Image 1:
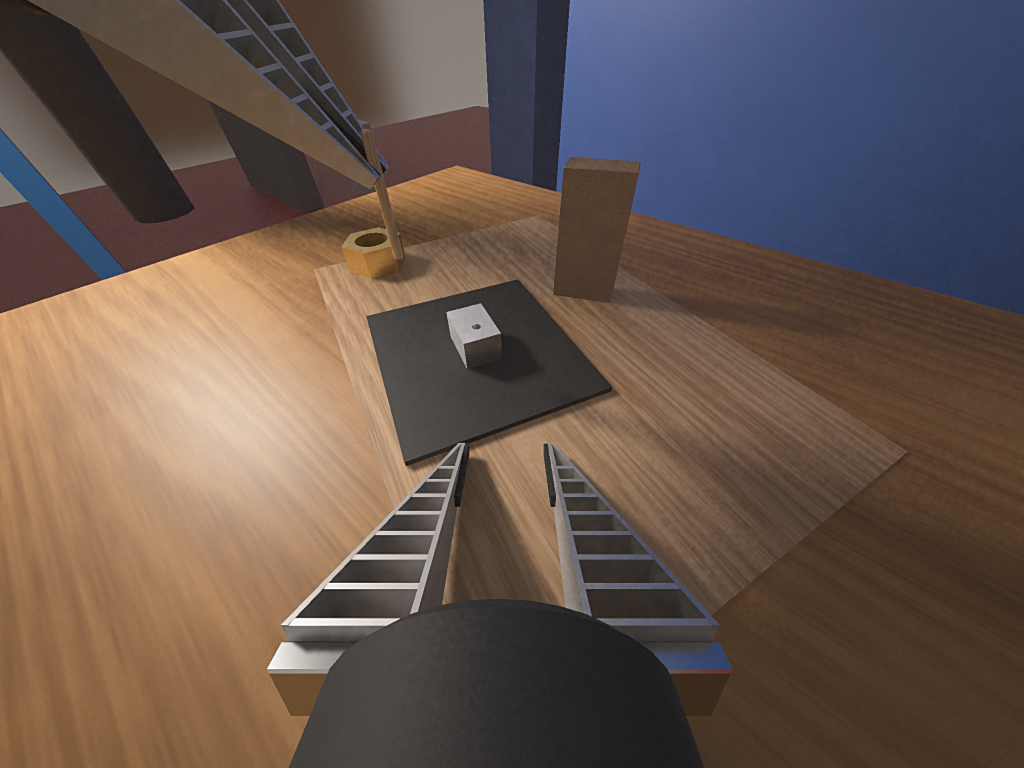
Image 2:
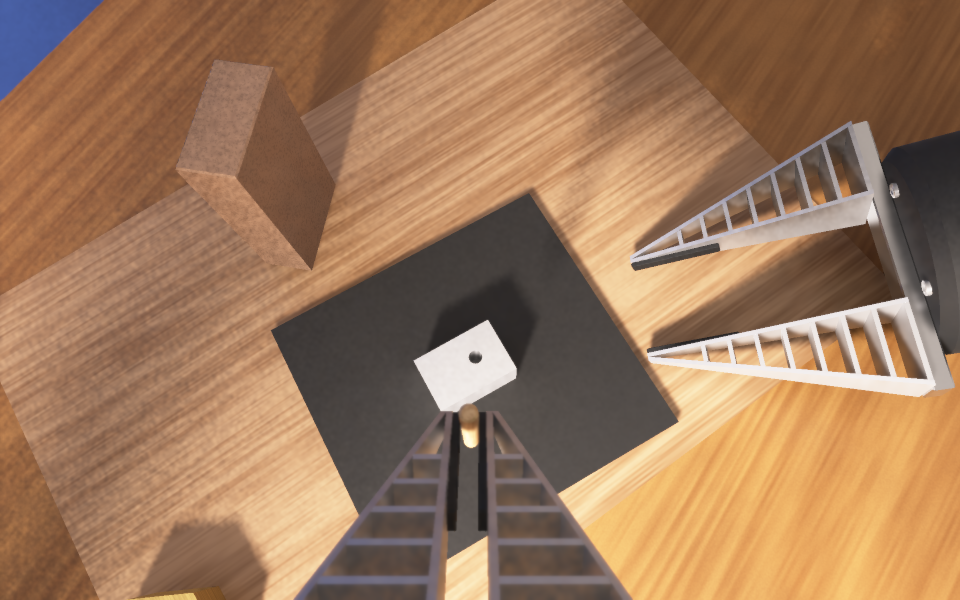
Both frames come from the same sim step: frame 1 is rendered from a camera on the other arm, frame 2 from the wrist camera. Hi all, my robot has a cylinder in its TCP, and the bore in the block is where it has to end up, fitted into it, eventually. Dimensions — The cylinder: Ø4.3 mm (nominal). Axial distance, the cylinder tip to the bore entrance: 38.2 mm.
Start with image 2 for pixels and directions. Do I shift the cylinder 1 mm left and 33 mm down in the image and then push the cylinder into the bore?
Not yet. That move goes the wrong way. Swing the cylinder's top 2° left, pivoting on its lower end. Shift the cylinder 1 mm left and 33 mm up in the image. Then guide it straight in.

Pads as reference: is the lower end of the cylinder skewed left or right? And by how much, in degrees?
0°
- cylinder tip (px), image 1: (399, 258)
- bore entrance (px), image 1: (476, 326)
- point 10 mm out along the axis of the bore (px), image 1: (474, 311)
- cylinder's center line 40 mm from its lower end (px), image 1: (373, 160)
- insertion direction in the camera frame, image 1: [0.01, 0.69, 0.73]
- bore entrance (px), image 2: (475, 357)
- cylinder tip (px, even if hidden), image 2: (471, 440)
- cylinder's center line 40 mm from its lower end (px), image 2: (469, 419)
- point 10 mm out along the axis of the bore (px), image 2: (474, 350)
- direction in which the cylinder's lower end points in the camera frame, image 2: [0.00, 0.32, 0.95]
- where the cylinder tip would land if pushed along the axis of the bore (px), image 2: (477, 451)
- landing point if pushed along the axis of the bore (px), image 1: (416, 324)
